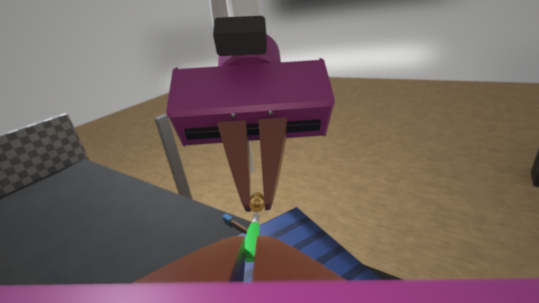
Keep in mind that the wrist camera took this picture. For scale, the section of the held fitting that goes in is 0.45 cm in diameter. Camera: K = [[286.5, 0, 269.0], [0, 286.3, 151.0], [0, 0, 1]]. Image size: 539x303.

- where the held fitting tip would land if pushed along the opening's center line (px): (256, 208)
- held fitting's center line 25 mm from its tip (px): (254, 228)
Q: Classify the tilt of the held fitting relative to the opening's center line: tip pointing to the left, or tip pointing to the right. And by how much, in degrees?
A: 1° right
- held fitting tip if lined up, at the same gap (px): (256, 211)
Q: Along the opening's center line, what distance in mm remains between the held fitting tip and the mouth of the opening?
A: Hard to tell from nearly end-on: roughly 14 to 37 mm. A look from the side would settle it.
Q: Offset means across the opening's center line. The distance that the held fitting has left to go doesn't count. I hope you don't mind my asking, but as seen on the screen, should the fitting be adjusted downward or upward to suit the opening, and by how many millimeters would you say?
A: Upward, 3.0 mm
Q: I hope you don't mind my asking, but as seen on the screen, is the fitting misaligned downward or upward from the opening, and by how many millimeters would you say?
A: Downward, 3.0 mm
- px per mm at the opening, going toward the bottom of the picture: 1.3
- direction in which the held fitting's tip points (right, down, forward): [0.00, -0.08, 1.00]
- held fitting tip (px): (256, 215)
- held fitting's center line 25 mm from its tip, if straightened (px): (255, 226)
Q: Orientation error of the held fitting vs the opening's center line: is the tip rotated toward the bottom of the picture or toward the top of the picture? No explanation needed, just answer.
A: up
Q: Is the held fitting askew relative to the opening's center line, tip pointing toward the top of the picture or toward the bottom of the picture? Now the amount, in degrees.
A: 4° up
